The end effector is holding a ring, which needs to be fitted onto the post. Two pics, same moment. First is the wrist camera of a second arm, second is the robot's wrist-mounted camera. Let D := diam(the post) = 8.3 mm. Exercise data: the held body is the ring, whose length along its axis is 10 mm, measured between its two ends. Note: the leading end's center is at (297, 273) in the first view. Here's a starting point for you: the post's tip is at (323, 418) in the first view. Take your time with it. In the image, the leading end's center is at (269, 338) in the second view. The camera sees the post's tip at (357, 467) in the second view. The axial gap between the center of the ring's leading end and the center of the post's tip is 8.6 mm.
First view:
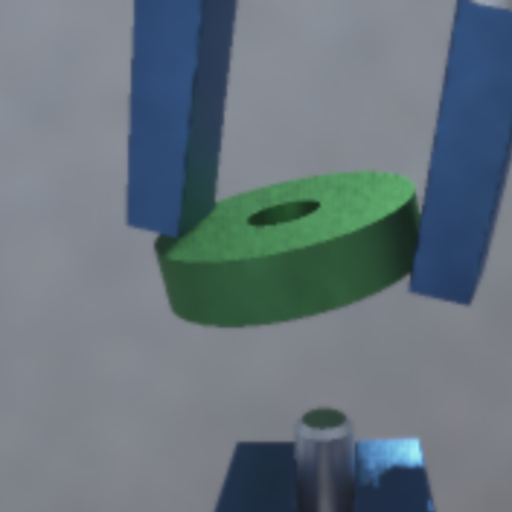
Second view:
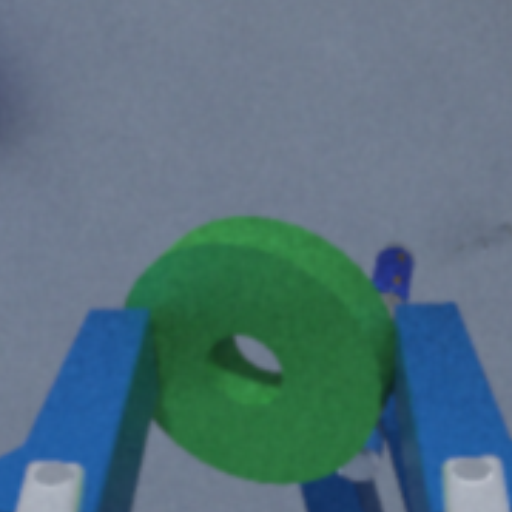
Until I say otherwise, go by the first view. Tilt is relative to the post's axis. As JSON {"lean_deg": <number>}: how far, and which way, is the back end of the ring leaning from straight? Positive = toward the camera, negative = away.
{"lean_deg": -2.9}

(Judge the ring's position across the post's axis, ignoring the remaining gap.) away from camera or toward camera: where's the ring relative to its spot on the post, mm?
away from camera, 33.6 mm

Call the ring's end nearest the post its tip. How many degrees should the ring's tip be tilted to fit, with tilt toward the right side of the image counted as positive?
-10.8°

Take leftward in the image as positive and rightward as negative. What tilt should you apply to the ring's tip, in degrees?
10.8°

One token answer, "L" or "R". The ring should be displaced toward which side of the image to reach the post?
R

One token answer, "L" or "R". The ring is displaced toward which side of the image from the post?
L
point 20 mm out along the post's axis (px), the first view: (319, 283)
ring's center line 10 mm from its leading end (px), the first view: (283, 215)
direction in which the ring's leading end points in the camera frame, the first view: [0.20, 0.95, 0.25]
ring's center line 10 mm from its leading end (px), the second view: (245, 369)
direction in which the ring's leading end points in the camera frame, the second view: [0.33, -0.25, 0.91]
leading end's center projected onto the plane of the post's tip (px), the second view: (279, 313)
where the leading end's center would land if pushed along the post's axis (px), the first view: (299, 322)

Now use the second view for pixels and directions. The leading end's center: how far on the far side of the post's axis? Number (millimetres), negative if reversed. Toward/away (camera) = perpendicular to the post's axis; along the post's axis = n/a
-27.3
